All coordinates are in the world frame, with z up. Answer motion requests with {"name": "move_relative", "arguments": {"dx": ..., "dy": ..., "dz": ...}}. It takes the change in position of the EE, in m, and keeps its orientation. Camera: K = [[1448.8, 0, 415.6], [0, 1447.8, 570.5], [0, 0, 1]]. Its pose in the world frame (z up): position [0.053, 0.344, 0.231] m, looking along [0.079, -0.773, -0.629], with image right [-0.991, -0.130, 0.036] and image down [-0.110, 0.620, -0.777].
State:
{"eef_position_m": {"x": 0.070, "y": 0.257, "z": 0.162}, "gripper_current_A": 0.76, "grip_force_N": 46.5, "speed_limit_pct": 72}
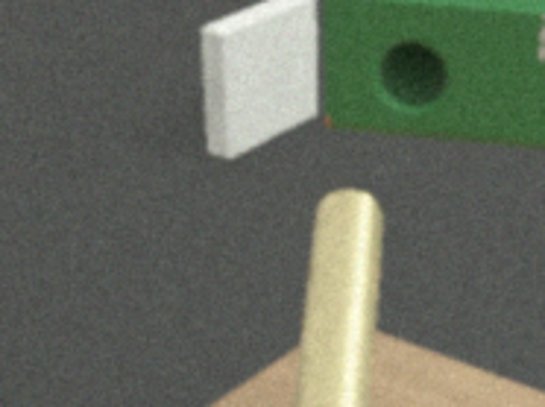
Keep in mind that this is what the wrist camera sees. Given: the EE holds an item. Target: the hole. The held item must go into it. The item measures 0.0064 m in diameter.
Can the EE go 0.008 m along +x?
{"name": "move_relative", "arguments": {"dx": 0.008, "dy": 0.000, "dz": 0.000}}
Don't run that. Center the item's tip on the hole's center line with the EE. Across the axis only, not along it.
{"name": "move_relative", "arguments": {"dx": -0.002, "dy": 0.000, "dz": 0.000}}
